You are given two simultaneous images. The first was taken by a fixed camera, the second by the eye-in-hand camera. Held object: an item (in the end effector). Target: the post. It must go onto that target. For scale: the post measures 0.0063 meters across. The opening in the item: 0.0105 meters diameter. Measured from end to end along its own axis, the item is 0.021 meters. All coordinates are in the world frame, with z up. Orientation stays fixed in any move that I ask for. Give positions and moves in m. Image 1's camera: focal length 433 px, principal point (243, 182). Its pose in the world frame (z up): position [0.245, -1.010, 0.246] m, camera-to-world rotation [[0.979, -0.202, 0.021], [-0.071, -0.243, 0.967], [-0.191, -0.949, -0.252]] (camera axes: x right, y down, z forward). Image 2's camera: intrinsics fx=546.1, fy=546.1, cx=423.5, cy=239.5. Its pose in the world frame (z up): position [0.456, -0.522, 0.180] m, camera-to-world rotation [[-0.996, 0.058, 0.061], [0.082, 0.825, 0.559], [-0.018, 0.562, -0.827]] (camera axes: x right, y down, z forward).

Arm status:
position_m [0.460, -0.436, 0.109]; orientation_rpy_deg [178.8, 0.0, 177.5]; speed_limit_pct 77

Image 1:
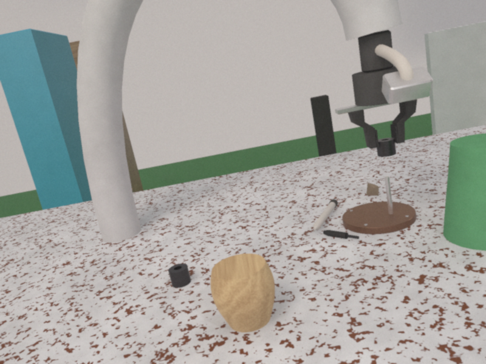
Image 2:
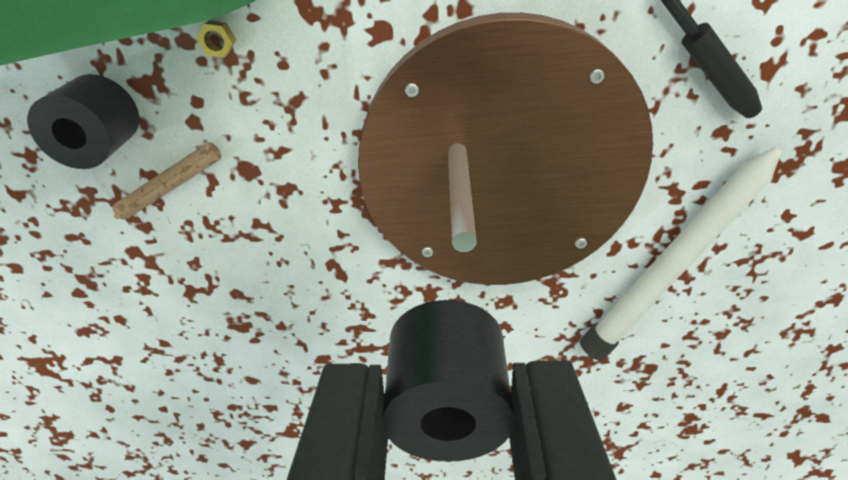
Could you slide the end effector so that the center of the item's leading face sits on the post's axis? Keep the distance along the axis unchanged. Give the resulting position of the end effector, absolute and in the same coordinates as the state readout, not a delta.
[0.455, -0.441, 0.109]
